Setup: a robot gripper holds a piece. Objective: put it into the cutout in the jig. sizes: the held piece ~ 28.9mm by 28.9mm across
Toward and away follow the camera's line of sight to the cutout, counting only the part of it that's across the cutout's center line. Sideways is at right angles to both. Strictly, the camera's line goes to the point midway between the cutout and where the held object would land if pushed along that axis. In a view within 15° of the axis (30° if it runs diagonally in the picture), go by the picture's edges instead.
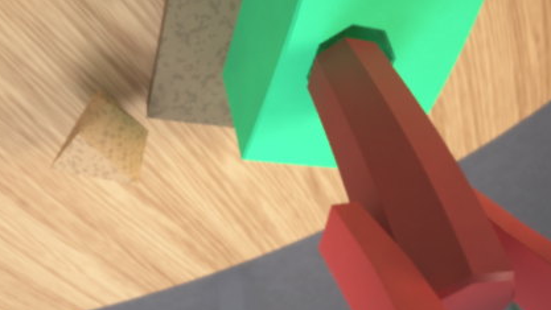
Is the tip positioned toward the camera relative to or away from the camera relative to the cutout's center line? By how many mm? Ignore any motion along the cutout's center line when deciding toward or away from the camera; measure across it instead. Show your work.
Tip at (347, 75), cutout at (352, 67)
Gap along the axis ≈ 1.6 mm
Pushed straight in, it lands at (345, 73)
Its miss has a component of 0.5 px away from the camera
Scale that way ≈ 2.13 px/mm
Offset = 0.5 / 2.13 = 0.2 mm
So: Away, 0.2 mm
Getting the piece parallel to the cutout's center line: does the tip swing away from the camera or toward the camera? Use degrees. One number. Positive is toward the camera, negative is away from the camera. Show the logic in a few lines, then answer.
Tip at (347, 75)
50 mm back along its center line: (397, 172)
If it were straight, that would be at (404, 181)
The difference has a component of 10.7 px toward the camera
At about 2.05 px/mm, that's 10.7 / 2.05 = 5.2 mm
Its rear end leans asin(5.2 / 50) = 6° that way, so its tip points away from the camera
So: +6
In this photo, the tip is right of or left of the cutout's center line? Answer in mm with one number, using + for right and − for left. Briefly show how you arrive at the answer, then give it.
Tip at (347, 75), cutout at (352, 67)
Gap along the axis ≈ 1.6 mm
Pushed straight in, it lands at (345, 73)
Its miss has a component of 8.6 px left
Scale that way ≈ 2.75 px/mm
Offset = 8.6 / 2.75 = 3.1 mm
So: -3.1
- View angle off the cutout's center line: 41°
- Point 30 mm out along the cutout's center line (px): (385, 123)
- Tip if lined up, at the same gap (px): (354, 70)
